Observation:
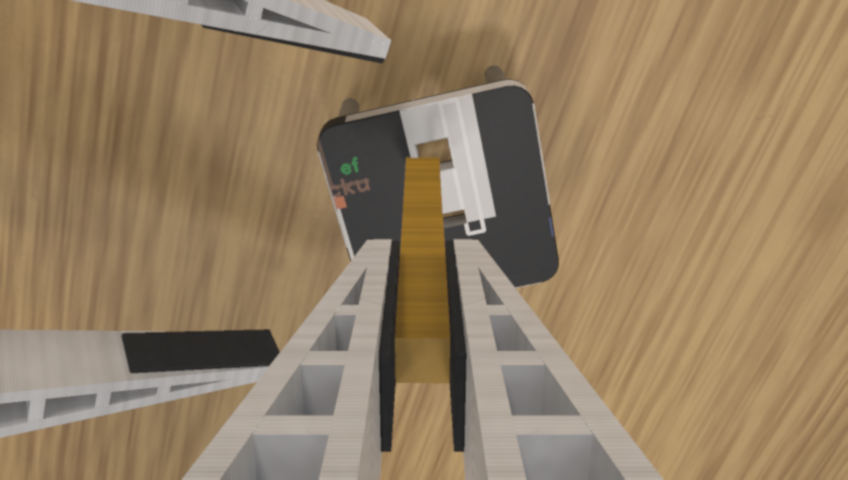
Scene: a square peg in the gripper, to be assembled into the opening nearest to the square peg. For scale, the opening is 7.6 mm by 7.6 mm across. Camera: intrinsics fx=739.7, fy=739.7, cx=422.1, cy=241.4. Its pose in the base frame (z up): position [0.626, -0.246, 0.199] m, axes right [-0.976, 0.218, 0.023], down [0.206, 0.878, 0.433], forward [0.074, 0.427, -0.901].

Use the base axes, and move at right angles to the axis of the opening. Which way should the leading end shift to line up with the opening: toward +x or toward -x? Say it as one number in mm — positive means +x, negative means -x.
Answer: -2.9
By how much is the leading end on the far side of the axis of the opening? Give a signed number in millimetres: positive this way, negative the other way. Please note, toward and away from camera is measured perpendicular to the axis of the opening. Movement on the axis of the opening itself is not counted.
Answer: -0.7
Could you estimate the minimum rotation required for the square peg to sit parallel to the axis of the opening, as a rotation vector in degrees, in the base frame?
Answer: [0, -1, 0]
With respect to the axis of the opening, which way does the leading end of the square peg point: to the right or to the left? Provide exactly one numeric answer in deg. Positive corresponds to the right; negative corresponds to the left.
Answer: 1
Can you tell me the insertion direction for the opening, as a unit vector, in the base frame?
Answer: [0.00, 0.00, -1.00]
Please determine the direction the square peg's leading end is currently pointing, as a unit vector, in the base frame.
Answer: [-0.02, 0.00, -1.00]
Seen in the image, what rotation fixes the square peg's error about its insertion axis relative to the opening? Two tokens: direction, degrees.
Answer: anticlockwise 13
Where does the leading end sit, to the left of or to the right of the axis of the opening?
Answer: Left
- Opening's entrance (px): [434, 156]
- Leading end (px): [422, 173]
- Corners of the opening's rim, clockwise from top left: [415, 145], [447, 138], [453, 168], [422, 175]
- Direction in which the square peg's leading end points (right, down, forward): [0.00, -0.44, 0.90]
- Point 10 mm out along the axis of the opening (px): [436, 171]
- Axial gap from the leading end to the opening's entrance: 11.9 mm
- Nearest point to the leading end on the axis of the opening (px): [436, 174]
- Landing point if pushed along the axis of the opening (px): [421, 155]
